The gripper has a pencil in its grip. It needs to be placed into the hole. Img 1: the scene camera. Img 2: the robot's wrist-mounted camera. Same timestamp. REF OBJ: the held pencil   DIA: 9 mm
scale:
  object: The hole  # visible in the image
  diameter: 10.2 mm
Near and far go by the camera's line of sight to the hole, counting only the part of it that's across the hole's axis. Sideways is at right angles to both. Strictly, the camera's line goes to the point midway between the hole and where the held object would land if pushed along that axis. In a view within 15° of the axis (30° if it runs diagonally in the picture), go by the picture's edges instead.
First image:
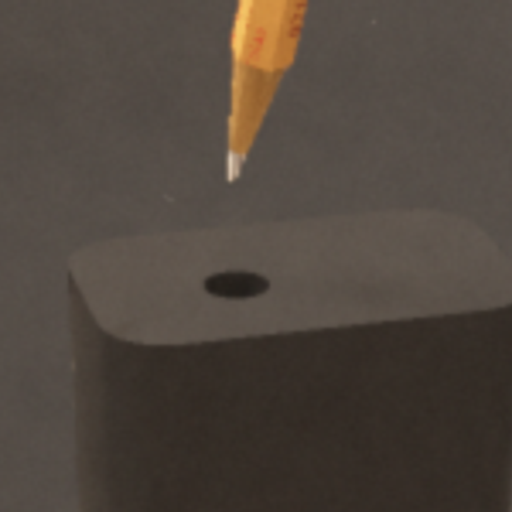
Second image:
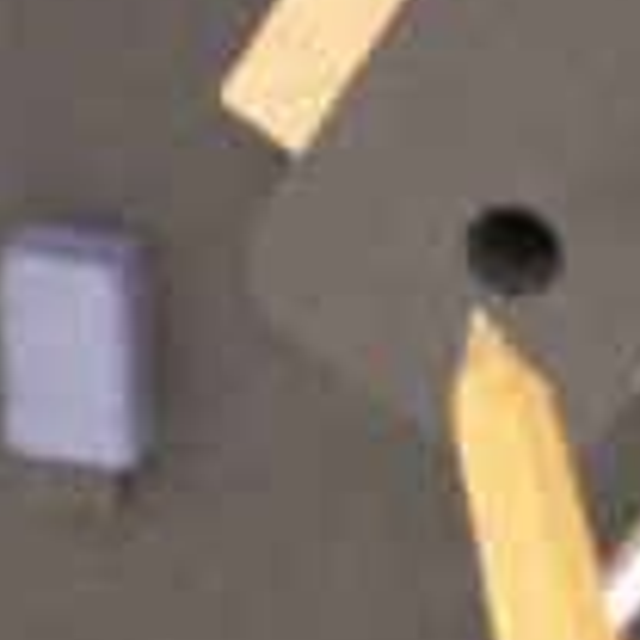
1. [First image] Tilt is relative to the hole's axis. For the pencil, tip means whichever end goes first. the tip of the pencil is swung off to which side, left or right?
left
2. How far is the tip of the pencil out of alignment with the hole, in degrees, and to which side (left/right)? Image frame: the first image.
12 degrees, left
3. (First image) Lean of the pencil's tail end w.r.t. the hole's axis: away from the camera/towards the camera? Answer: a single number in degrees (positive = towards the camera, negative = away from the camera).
9
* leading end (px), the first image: [231, 180]
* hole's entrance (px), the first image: [236, 284]
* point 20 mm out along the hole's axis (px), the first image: [236, 154]
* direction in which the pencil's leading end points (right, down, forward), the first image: [-0.21, 0.69, 0.70]
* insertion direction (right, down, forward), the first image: [0.00, 0.81, 0.59]
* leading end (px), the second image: [479, 315]
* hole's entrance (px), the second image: [513, 252]
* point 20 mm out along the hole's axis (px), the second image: [480, 332]
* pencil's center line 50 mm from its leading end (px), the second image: [538, 562]
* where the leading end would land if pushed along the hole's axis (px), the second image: [505, 252]
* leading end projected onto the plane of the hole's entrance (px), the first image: [231, 283]
